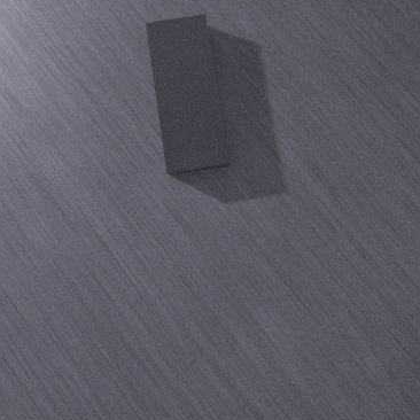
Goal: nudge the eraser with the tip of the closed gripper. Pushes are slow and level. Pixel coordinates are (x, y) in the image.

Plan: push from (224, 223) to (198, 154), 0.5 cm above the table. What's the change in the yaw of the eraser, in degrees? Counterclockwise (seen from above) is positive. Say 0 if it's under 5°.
0
